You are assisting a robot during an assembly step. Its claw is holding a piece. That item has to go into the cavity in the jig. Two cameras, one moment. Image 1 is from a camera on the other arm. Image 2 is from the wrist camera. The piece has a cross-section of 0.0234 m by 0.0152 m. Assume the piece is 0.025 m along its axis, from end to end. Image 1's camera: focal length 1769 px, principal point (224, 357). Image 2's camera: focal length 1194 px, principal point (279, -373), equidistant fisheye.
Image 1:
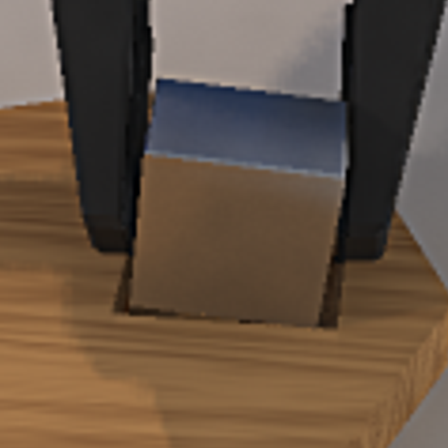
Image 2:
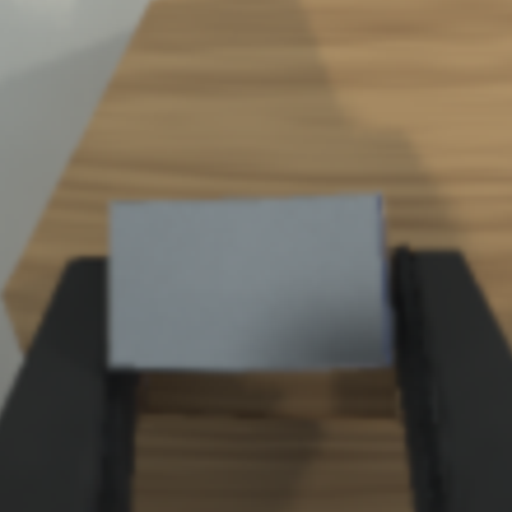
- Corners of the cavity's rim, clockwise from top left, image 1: (143, 228), (338, 240), (329, 323), (121, 309)
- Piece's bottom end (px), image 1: (226, 279)
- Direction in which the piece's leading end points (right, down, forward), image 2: [0.11, 0.58, 0.81]
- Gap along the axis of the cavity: 2.1 mm

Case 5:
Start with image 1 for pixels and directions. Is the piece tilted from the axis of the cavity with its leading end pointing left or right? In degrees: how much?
6° left
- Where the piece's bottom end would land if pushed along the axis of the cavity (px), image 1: (226, 292)
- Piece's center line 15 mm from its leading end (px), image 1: (240, 188)
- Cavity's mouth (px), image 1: (232, 274)

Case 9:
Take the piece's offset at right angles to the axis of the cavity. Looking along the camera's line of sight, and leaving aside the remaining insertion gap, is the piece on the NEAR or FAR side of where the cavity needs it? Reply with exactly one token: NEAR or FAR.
NEAR
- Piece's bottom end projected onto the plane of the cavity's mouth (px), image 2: (277, 300)
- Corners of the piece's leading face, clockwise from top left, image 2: (164, 233), (388, 225), (395, 366), (165, 372)
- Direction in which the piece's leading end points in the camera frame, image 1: [-0.11, 0.71, 0.69]

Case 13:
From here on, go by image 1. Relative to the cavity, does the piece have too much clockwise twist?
No.

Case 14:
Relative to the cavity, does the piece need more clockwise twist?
Yes.

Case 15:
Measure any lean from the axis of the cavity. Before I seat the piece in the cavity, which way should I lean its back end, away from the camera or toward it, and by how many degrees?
Away from the camera, by 5 degrees.

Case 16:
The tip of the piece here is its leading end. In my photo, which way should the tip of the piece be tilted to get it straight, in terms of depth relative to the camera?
Toward the camera
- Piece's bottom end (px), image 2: (277, 301)
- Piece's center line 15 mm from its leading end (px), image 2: (259, 291)
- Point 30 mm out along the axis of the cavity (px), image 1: (232, 72)
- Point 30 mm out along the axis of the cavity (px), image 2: (275, 355)
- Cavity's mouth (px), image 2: (273, 337)
